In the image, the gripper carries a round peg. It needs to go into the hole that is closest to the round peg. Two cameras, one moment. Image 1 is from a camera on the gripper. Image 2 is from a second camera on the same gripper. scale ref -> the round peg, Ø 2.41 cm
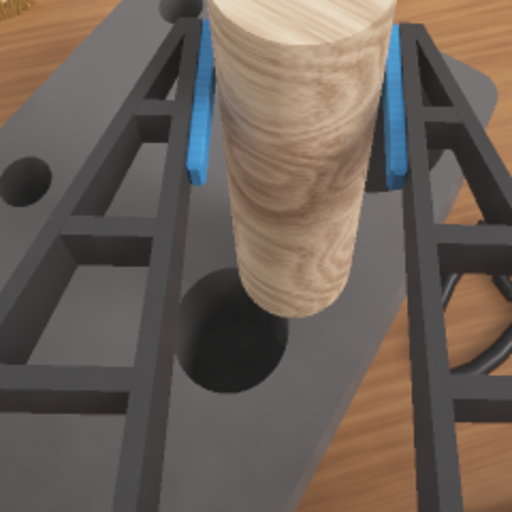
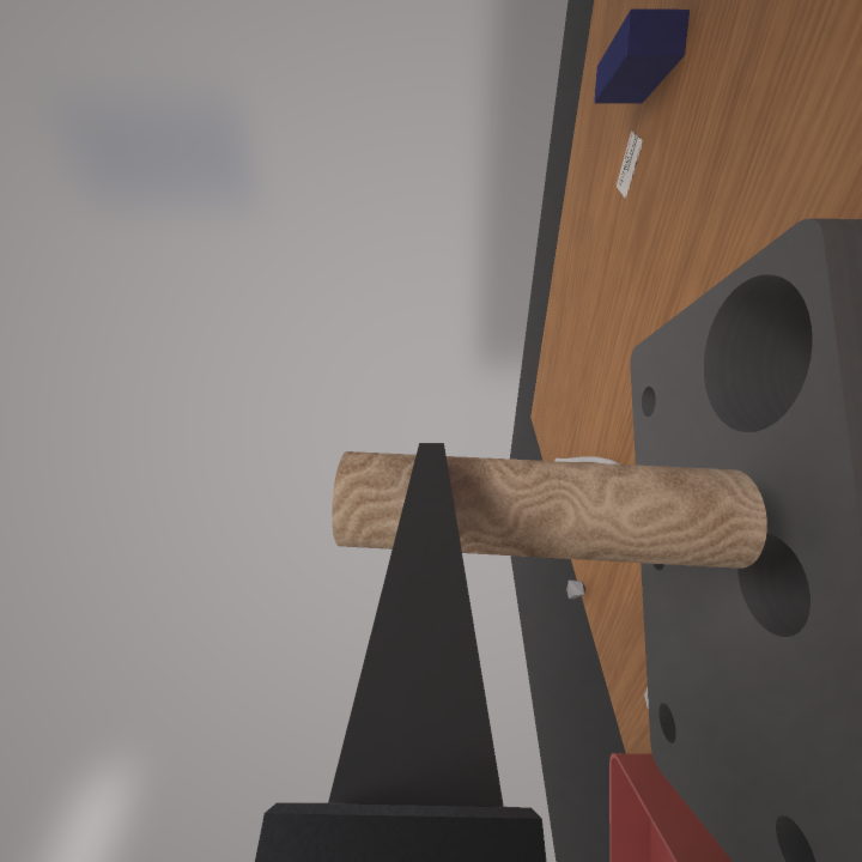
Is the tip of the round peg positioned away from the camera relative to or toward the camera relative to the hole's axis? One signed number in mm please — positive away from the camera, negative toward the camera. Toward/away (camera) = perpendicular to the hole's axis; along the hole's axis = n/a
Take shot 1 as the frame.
9.4
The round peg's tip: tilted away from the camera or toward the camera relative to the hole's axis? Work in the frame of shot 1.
toward
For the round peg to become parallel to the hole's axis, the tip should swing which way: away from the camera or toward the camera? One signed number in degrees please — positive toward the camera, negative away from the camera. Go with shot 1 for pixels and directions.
-2
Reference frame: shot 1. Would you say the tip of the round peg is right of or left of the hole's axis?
right
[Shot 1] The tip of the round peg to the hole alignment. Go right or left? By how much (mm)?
14.6 mm left
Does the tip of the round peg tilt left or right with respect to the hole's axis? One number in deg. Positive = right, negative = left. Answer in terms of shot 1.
0
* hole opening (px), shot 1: (230, 327)
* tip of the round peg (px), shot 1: (294, 257)
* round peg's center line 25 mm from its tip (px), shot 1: (295, 209)
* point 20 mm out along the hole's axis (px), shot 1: (225, 301)
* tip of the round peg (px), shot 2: (733, 517)
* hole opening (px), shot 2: (770, 583)
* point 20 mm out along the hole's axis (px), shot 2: (691, 581)
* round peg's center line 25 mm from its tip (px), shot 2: (631, 512)
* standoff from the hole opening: 11.6 mm
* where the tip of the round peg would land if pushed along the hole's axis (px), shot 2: (779, 518)
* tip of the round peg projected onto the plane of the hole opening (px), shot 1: (293, 274)
